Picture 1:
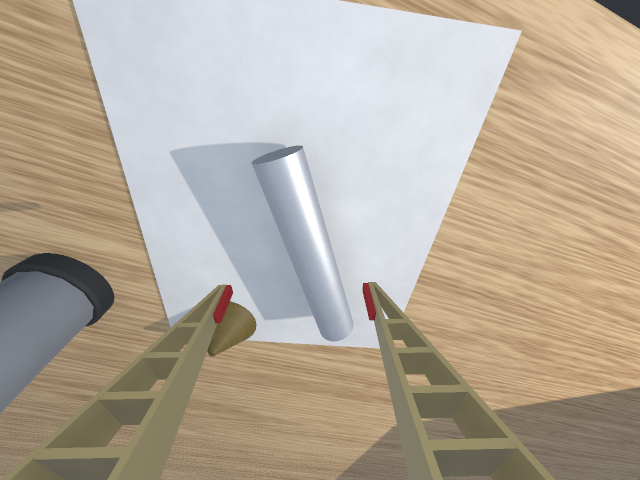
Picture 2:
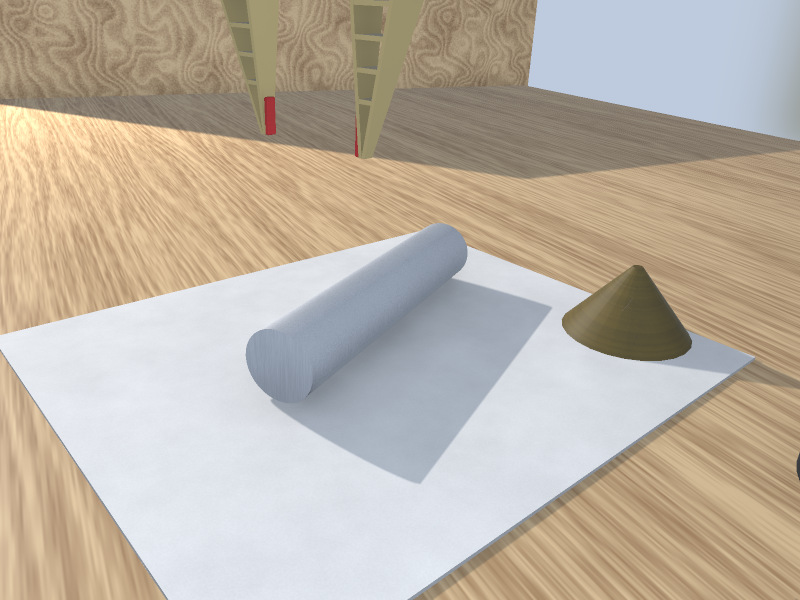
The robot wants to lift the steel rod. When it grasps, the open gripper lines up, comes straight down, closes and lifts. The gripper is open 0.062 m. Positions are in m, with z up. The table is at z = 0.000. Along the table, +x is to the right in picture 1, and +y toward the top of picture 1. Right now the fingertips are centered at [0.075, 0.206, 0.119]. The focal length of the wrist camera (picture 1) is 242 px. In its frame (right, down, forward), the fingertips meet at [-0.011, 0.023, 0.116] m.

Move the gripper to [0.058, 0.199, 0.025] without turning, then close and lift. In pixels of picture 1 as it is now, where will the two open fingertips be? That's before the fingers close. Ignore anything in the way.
[247, 217] and [322, 216]

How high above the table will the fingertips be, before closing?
0.025 m

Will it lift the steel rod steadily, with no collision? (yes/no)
no
